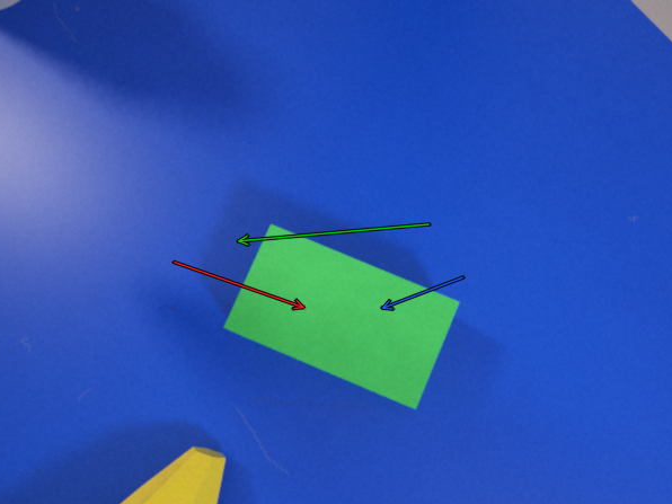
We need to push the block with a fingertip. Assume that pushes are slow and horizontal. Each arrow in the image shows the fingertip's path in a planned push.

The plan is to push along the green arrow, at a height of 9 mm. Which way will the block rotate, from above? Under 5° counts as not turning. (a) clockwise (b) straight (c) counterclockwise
c
